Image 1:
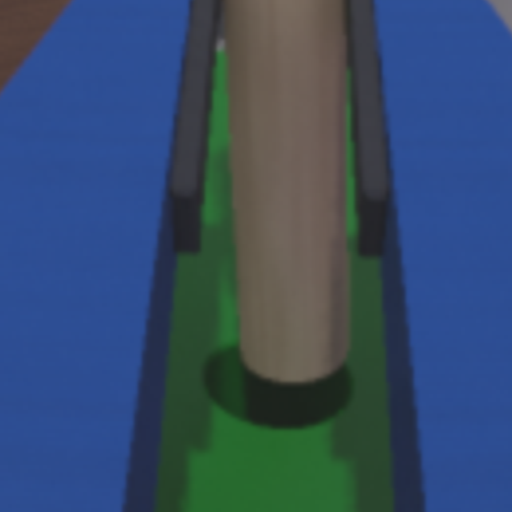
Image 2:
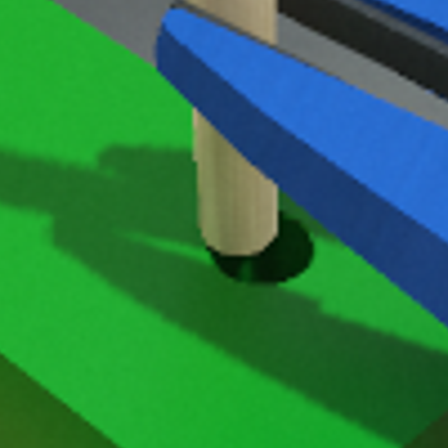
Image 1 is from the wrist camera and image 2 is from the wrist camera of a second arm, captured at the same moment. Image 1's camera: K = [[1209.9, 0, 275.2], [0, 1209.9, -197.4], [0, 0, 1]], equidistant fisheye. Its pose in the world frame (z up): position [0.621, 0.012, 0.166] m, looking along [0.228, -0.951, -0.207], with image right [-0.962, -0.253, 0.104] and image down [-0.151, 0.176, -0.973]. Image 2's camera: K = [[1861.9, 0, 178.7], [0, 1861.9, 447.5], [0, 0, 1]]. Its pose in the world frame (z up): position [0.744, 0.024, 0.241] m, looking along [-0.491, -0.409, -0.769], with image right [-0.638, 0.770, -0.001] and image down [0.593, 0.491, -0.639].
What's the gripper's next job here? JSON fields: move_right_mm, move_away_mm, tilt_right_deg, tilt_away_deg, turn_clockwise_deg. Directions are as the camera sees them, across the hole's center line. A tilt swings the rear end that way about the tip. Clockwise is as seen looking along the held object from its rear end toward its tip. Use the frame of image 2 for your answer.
{"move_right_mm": 2.4, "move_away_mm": -2.2, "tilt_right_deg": 2, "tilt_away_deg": 7, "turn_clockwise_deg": 0}
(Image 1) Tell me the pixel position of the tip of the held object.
(294, 349)
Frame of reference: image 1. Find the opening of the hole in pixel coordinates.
(278, 379)
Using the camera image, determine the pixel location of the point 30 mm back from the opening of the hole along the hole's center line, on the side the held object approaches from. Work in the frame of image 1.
(328, 4)
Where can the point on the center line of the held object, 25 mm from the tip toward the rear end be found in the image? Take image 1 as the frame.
(285, 48)
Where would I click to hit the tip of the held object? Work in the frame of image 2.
(239, 225)
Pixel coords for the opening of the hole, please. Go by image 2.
(261, 245)
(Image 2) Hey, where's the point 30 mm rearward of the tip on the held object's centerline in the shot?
(230, 9)
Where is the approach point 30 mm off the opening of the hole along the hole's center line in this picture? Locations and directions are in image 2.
(272, 3)
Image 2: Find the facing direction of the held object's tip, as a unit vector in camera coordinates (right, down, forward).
[0.05, 0.54, 0.84]
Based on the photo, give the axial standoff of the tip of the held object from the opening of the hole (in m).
0.001 m
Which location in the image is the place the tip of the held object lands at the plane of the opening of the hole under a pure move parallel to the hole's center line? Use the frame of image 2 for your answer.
(238, 230)
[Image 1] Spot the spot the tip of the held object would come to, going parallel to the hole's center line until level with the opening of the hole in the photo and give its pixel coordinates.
(293, 355)
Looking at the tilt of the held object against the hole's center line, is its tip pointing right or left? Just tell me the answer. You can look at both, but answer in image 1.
right
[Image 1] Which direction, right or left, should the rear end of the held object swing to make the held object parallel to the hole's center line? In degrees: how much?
right, 7.6°
